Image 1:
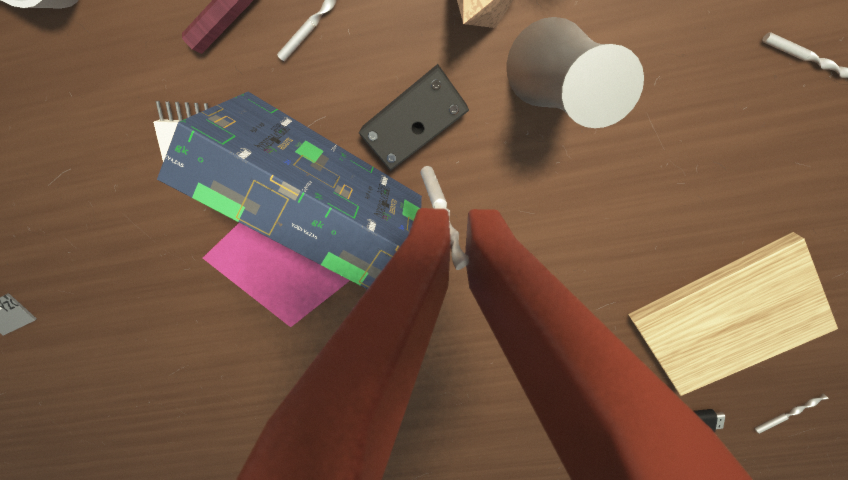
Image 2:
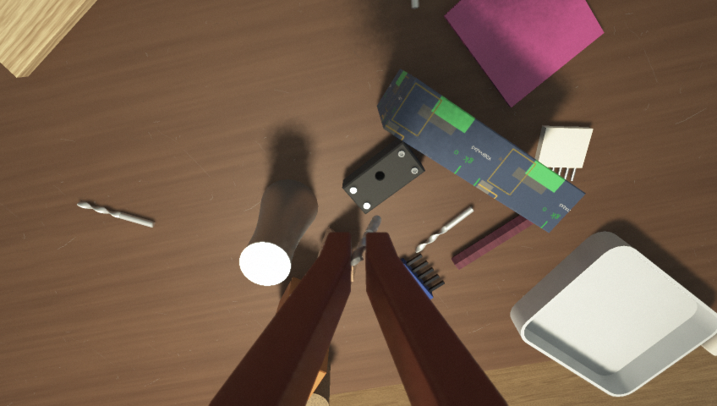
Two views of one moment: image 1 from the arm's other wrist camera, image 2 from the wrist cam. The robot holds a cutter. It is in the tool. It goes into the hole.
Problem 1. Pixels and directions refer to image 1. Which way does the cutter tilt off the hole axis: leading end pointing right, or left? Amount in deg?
11 deg left
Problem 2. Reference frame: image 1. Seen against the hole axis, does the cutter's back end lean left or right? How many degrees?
11 deg right
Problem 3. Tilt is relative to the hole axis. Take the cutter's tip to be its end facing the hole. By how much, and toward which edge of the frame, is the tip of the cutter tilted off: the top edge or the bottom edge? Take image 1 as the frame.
9° toward the top edge
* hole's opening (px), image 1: [417, 128]
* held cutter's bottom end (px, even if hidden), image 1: [426, 171]
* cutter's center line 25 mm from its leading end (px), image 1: [440, 207]
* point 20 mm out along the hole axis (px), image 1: [416, 138]
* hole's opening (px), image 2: [380, 175]
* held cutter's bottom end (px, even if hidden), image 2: [376, 219]
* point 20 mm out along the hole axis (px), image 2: [381, 186]
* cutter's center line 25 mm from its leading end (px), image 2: [368, 235]
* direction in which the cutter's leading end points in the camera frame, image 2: [0.19, -0.24, 0.95]
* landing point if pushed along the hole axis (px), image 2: [372, 175]
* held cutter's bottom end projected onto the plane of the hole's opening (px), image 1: [427, 128]
